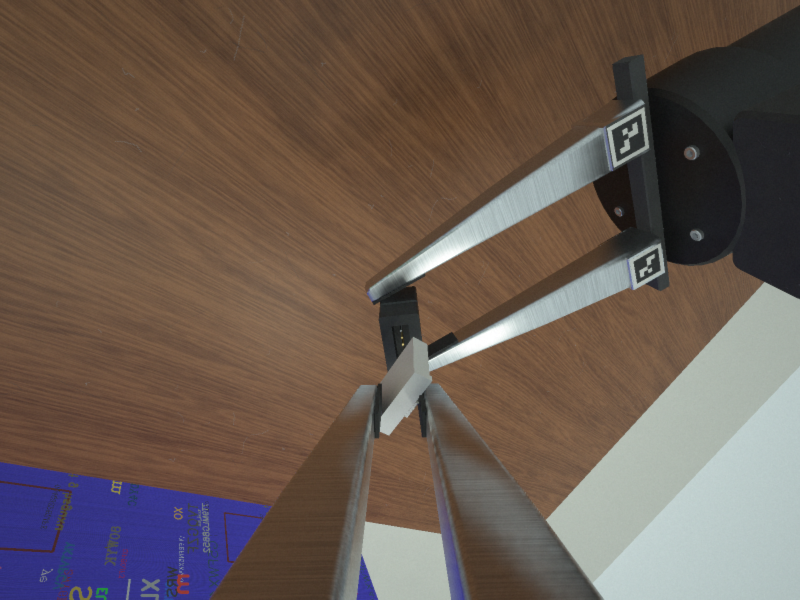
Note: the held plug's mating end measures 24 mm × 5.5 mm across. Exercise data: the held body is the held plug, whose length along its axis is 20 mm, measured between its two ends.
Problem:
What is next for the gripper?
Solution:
Twist the held plug 37° counterclockwise, as seen from its rear end. Shift the held plug 0.0008 m right and 0.0026 m away from the camera. Then guide it straight in.

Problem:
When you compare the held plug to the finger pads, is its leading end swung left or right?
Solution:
right

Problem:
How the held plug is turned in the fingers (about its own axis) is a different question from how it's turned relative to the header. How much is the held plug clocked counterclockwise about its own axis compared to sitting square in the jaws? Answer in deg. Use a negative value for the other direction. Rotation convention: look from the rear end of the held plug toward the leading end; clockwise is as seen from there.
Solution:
-31

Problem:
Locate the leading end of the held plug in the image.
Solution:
[401, 364]

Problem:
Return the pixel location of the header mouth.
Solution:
[403, 353]

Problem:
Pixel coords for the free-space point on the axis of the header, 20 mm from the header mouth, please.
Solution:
[404, 389]

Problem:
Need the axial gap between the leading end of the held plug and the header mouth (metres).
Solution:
0.0105 m

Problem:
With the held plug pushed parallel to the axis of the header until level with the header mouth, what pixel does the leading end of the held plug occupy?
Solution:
[401, 347]

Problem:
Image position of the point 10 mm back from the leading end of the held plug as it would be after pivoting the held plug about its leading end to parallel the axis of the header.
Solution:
[402, 383]
